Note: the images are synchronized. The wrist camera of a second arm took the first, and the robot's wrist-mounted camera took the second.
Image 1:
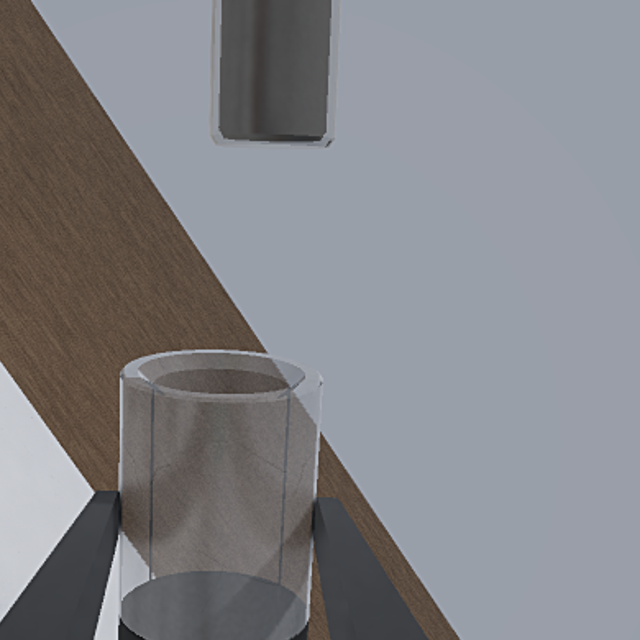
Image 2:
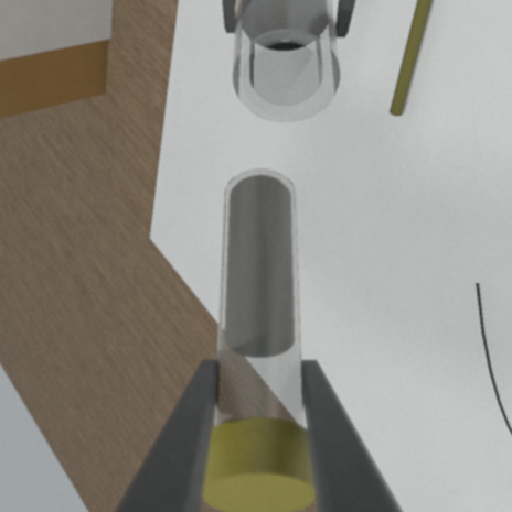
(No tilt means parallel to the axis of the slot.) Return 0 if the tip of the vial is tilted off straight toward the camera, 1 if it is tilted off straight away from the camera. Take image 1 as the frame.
0
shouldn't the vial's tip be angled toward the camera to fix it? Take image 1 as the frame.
no
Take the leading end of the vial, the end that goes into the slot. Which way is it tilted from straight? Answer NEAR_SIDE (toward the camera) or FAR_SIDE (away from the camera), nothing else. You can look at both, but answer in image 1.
NEAR_SIDE
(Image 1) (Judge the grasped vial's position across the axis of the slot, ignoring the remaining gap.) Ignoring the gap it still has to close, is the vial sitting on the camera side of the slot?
No
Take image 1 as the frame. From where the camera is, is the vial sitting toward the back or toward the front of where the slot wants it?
back
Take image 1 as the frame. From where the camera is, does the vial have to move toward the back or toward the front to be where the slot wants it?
front
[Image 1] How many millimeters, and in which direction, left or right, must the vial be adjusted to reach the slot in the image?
4.7 mm, left
